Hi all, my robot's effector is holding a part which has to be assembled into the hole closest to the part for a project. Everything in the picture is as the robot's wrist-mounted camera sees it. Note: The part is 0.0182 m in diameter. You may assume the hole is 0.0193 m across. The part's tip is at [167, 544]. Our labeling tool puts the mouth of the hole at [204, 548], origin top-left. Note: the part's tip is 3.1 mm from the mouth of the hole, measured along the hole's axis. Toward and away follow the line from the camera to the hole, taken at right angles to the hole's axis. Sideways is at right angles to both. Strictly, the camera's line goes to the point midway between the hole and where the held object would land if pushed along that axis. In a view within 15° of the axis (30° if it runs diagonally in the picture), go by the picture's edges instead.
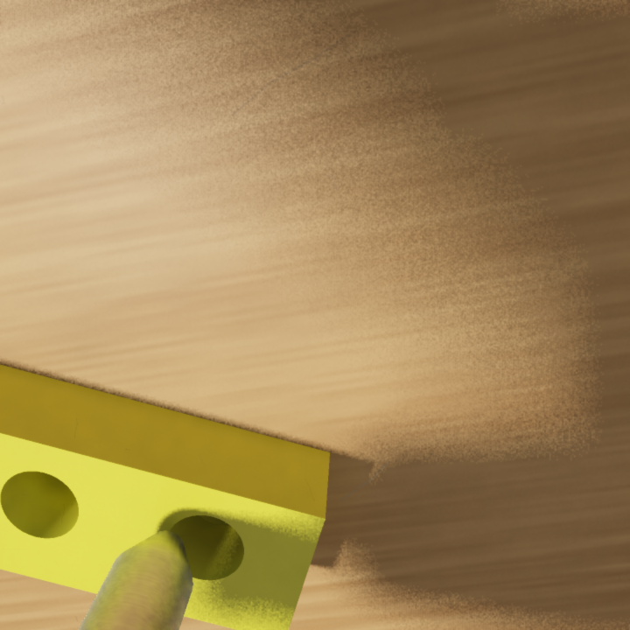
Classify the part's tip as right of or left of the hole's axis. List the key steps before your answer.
Tip at [167, 544], hole at [204, 548]
Gap along the axis ≈ 3.1 mm
Pushed straight in, it lands at [170, 535]
Its miss has a component of 36.1 px left
Scale that way ≈ 4.14 px/mm
Offset = 36.1 / 4.14 = 8.7 mm
Answer: left
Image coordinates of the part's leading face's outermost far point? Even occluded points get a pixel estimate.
[162, 557]
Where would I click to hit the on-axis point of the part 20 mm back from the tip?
[137, 612]
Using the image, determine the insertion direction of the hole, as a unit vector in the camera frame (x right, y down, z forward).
[0.06, -0.31, 0.95]
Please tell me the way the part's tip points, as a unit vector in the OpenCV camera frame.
[0.06, -0.31, 0.95]
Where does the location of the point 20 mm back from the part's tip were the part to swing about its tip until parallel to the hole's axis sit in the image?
[137, 612]
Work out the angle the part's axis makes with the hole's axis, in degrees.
0°
